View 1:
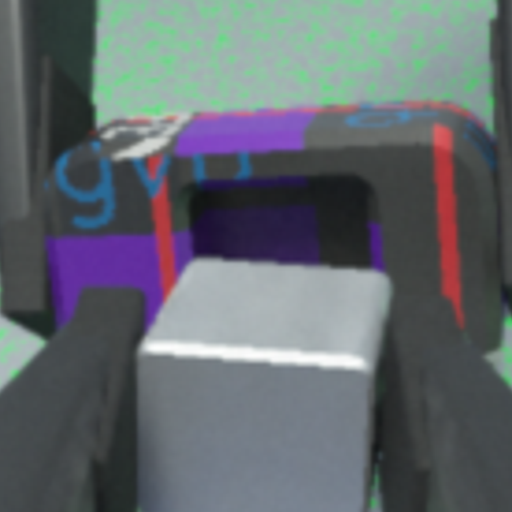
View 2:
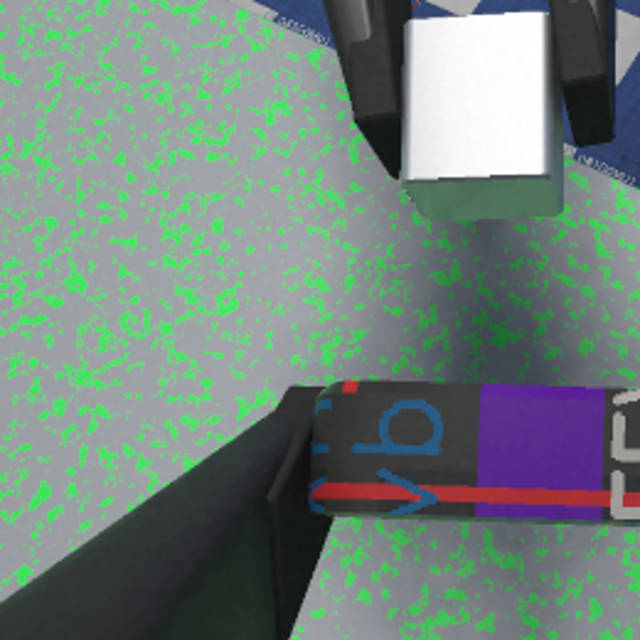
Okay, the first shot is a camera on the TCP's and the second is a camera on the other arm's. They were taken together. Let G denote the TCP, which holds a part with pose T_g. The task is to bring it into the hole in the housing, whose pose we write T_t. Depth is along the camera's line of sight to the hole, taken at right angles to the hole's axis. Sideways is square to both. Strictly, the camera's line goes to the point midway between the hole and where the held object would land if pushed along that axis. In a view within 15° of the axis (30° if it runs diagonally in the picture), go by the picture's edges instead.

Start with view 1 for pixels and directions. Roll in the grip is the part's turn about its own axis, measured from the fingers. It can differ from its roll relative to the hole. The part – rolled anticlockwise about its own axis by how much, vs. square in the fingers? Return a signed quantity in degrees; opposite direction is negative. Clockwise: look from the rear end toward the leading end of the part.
0
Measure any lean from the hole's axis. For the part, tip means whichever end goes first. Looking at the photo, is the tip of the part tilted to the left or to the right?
To the left.
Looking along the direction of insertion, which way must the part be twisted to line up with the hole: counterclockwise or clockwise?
counterclockwise
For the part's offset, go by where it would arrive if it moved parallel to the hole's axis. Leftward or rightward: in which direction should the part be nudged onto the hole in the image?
Leftward
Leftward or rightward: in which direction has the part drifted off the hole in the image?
Rightward
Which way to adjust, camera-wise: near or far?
Far.
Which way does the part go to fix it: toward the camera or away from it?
Away from the camera, 2.5 mm.
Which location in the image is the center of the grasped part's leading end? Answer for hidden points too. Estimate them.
[286, 342]
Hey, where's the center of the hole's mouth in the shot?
[279, 260]
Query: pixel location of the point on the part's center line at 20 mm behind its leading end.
[257, 425]
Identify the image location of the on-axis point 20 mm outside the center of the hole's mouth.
[247, 316]
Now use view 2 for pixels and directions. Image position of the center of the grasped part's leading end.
[485, 201]
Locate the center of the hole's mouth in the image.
[516, 399]
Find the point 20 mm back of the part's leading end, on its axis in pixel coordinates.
[485, 66]
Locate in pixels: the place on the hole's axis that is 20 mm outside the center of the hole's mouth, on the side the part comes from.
[521, 254]
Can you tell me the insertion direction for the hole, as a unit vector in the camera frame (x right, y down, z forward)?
[-0.03, 0.99, -0.17]
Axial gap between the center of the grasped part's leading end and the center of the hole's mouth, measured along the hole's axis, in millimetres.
27.5 mm
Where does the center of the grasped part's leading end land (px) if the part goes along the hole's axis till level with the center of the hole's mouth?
[476, 398]
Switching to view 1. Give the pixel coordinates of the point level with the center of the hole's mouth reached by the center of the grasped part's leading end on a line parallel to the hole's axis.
[325, 262]
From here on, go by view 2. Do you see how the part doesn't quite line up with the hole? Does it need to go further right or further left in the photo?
It needs to go further right.
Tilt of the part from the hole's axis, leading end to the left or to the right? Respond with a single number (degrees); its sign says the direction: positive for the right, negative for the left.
2
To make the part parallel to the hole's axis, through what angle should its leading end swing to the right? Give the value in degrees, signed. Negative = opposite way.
-2
